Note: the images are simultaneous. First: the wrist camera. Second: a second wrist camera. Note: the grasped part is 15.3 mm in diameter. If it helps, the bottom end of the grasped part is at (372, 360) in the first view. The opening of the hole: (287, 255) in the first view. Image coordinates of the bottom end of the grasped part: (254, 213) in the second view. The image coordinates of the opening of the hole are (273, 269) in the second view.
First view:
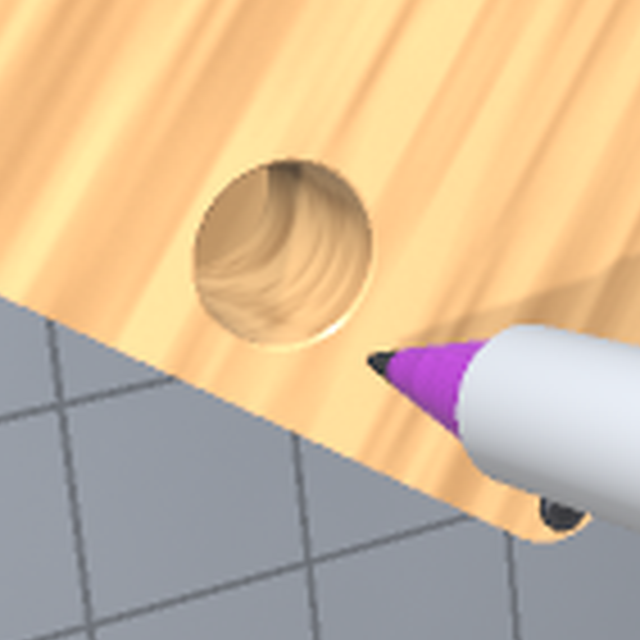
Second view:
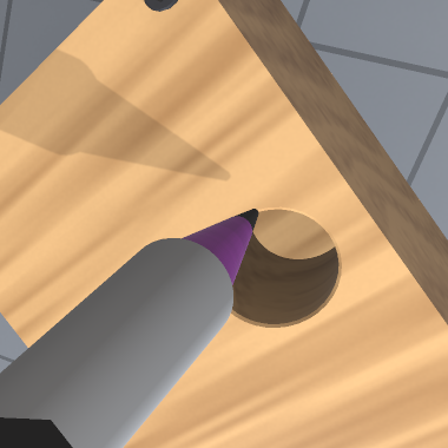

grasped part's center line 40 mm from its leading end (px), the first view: (577, 419)
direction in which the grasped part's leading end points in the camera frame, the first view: [-0.54, 0.01, 0.84]
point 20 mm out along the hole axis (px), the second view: (253, 311)
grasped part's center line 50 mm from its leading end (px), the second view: (116, 355)
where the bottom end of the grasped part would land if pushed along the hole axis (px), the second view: (262, 199)
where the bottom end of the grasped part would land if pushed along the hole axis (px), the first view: (344, 339)
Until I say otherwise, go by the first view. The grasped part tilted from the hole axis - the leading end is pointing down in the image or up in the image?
down
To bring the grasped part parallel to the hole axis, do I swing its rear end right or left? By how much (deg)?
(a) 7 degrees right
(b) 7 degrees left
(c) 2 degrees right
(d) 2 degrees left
b
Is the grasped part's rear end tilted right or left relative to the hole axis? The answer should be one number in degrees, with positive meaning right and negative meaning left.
7
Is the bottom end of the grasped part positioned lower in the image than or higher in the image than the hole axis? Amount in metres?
lower, 0.0105 m
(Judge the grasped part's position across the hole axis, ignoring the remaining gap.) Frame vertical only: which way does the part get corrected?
Toward the top
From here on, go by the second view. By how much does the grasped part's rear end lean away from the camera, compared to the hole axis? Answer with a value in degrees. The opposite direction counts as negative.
8
